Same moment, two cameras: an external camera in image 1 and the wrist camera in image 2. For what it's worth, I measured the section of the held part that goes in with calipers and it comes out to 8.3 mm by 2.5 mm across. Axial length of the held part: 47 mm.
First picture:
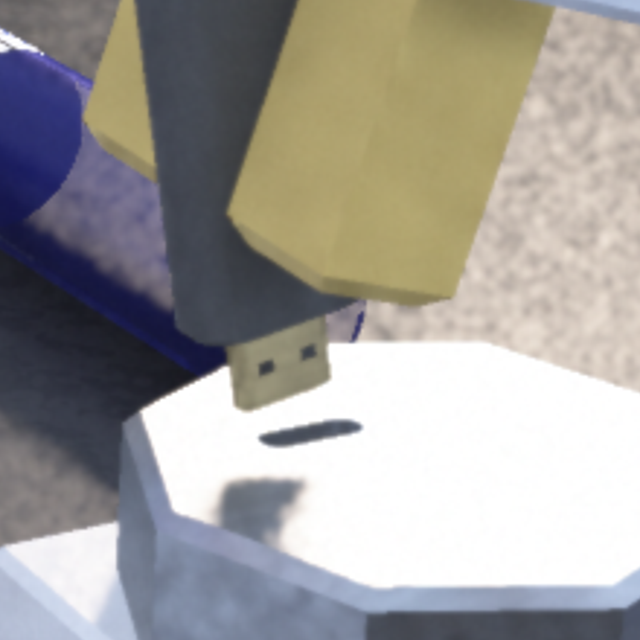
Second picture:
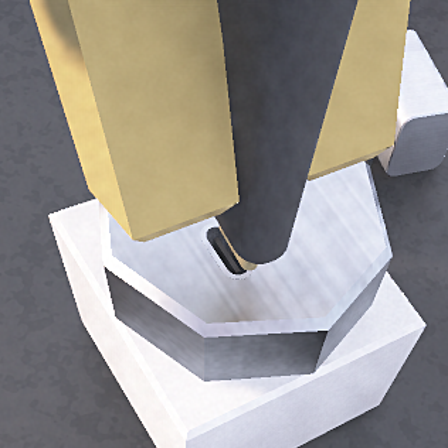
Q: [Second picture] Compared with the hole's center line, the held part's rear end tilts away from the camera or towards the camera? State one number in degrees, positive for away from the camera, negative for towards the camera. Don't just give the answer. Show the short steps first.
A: Bottom at (238, 245)
30 mm back along its center line: (267, 48)
If it were straight, that would be at (256, 4)
The difference has a component of 37.0 px towards the camera
At about 7.71 px/mm, that's 37.0 / 7.71 = 4.8 mm
Its rear end leans asin(4.8 / 30) = 9° that way, so its bottom points away from the camera
Final answer: -9
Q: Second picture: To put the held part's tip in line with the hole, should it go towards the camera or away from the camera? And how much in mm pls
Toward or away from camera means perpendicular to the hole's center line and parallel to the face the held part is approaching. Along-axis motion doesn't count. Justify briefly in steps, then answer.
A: The second picture: bottom at (238, 245), hole at (227, 250)
The first picture: bottom at (283, 394), hole at (310, 433)
Let g be the gap along the axis, d the offset away from the second picture's camera, and s the offset to the right in the second picture
s ≈ 1.5 mm
In the second picture it looks 0.8 mm out along the axis: 0.66 g + 0.75 d - 0.01 s = 0.8
In the first picture it looks 2.7 mm out along the axis: 0.91 g + 0.01 d - 0.42 s = 2.7
Solving: g = 3.7 mm, d = -2.2 mm
Final answer: Away, 2.2 mm
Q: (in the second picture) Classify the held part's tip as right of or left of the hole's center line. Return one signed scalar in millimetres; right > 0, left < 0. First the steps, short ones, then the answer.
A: Bottom at (238, 245), hole at (227, 250)
Gap along the axis ≈ 3.7 mm
Pushed straight in, it lands at (236, 264)
Its miss has a component of 10.6 px right
Scale that way ≈ 6.98 px/mm
Offset = 10.6 / 6.98 = 1.5 mm
Final answer: 1.5
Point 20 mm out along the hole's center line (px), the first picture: (326, 185)
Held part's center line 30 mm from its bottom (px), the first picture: (238, 19)
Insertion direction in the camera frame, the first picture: [-0.01, 0.94, 0.34]
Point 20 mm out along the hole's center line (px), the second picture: (233, 123)
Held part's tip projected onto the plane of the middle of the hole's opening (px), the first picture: (280, 440)
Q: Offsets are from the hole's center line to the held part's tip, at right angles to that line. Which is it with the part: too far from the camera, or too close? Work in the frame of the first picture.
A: Too close to the camera, 1.6 mm.
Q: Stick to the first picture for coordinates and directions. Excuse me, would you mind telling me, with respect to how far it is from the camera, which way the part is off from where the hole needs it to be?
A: Too near the camera
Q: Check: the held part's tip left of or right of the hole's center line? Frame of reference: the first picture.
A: Left
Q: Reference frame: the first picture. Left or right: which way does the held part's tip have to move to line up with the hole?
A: Right
